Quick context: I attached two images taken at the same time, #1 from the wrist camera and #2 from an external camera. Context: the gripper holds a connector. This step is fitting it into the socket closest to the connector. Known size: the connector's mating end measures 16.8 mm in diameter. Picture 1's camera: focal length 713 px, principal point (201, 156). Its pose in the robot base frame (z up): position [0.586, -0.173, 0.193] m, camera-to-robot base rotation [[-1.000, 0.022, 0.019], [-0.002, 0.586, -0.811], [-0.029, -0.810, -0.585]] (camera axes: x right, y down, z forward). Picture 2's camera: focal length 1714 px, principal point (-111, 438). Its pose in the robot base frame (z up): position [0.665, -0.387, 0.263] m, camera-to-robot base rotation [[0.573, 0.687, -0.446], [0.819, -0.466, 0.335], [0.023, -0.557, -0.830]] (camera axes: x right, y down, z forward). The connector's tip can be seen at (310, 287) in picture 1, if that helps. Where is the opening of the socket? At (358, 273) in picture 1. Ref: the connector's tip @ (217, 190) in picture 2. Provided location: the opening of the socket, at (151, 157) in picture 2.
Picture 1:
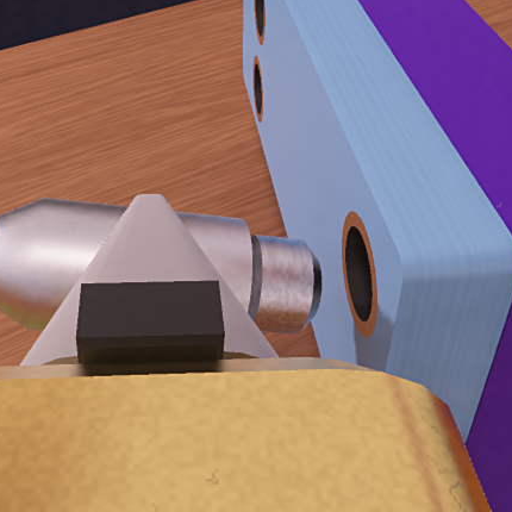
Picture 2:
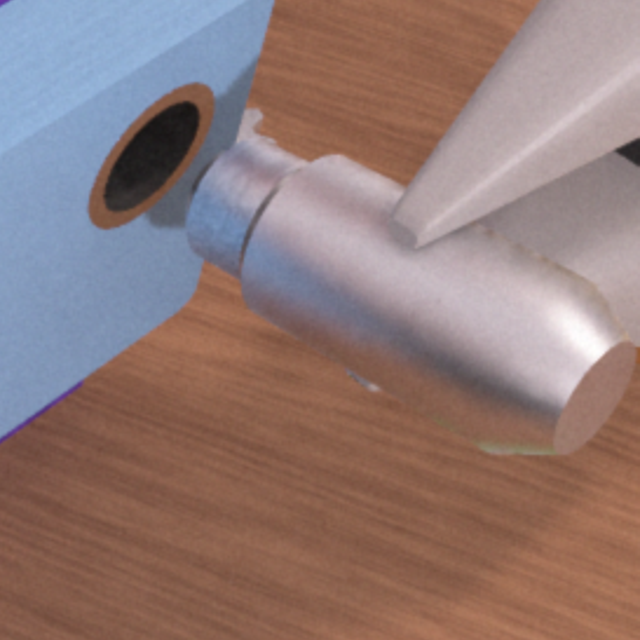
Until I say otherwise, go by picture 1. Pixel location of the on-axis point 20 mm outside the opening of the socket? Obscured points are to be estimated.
(250, 282)

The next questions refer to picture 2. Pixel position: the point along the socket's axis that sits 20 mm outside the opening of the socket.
(264, 249)

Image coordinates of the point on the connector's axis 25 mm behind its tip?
(372, 276)

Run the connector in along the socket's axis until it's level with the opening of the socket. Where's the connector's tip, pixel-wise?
(165, 148)

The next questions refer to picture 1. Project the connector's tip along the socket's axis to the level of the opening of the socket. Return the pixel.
(361, 282)

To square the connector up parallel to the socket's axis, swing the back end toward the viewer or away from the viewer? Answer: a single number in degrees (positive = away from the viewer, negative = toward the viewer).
10

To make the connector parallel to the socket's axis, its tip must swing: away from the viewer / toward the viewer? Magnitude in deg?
10° toward

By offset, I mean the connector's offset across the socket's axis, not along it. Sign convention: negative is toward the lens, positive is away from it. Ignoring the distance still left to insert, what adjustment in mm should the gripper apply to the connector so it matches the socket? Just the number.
1.7

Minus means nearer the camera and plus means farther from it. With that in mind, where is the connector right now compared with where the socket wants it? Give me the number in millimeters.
-1.7 mm

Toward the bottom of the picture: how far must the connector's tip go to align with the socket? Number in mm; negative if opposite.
-1.8

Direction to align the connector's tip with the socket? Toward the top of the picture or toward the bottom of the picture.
Up
